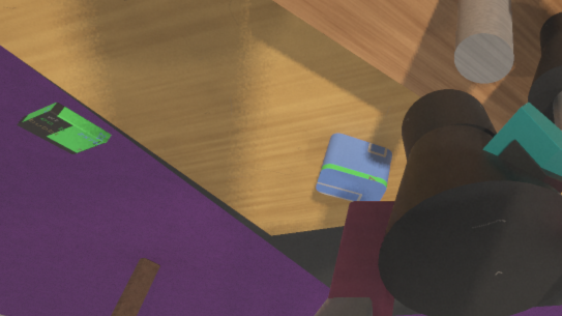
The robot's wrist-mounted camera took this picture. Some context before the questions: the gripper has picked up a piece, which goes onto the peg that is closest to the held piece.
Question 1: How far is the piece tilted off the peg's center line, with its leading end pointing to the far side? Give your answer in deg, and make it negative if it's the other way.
+15
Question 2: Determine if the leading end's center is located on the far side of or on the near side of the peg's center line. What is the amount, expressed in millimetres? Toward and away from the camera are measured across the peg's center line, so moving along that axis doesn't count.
near side, 1 mm
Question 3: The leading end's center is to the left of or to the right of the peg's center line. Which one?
left
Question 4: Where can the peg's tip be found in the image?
[483, 59]
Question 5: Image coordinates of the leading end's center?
[445, 129]
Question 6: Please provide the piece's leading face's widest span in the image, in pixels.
88 px
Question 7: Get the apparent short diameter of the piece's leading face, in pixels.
75 px
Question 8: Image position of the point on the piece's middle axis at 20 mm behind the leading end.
[464, 184]
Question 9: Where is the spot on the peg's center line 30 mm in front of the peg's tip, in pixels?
[482, 145]
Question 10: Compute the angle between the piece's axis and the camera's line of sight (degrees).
33°
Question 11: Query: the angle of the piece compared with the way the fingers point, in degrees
20°
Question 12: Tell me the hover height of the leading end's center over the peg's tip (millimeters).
27 mm
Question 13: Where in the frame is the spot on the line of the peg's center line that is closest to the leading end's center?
[482, 135]
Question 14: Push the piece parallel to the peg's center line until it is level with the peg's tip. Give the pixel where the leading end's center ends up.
[451, 53]
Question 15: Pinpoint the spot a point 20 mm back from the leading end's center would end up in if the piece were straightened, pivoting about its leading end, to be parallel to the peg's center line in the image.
[439, 203]
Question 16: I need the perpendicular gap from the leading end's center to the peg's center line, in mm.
9 mm
